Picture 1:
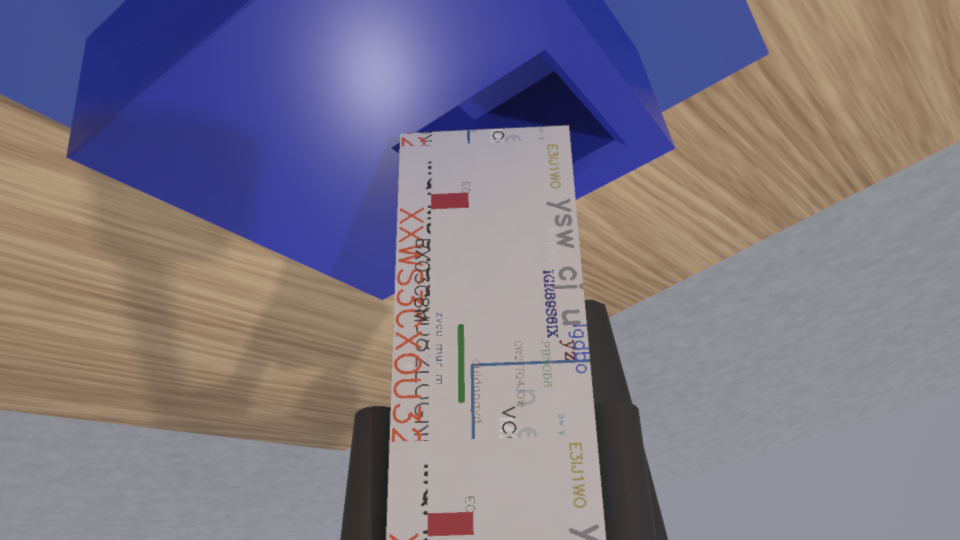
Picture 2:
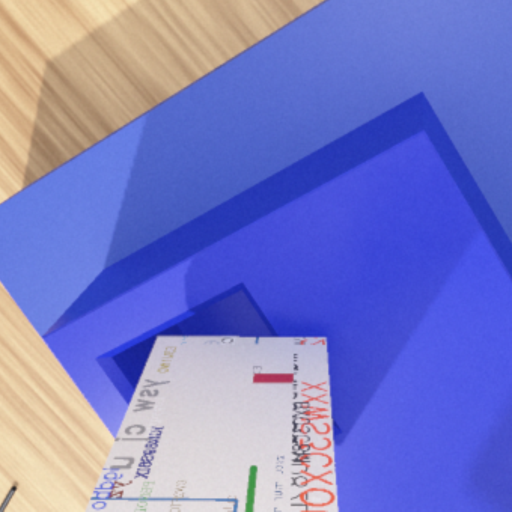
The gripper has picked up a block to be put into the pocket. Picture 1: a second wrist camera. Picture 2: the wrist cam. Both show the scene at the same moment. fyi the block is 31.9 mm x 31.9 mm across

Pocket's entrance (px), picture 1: (514, 147)
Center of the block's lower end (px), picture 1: (488, 175)
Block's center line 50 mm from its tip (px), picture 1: (494, 409)
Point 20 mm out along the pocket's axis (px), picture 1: (533, 223)
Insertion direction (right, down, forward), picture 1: [-0.17, -0.86, 0.49]
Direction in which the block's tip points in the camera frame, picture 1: [-0.03, -0.91, 0.42]
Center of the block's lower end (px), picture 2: (243, 412)
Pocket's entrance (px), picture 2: (216, 395)
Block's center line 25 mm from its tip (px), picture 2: (231, 497)
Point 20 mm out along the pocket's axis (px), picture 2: (188, 461)
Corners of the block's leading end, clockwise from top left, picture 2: (158, 335), (326, 336), (325, 485), (164, 484)
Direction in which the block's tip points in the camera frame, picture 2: [0.02, -0.21, 0.98]
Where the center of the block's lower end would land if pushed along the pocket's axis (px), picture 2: (249, 395)
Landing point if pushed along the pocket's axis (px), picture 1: (483, 154)
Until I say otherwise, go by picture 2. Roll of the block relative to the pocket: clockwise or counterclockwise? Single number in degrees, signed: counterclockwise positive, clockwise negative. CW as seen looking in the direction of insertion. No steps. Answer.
-32
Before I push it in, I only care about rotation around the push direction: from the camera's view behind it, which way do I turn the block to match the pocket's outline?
Counterclockwise
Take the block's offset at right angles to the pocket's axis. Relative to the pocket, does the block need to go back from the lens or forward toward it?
Back from the lens, 3.0 mm.
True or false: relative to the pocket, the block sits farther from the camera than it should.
False
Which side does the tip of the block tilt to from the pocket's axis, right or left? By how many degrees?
Left, 6 degrees
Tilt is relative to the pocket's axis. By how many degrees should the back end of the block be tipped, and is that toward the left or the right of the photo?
6°, toward the left.
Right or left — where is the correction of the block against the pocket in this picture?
Left
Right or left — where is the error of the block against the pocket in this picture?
Right
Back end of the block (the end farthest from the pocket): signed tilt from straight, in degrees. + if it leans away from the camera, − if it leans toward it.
-7°
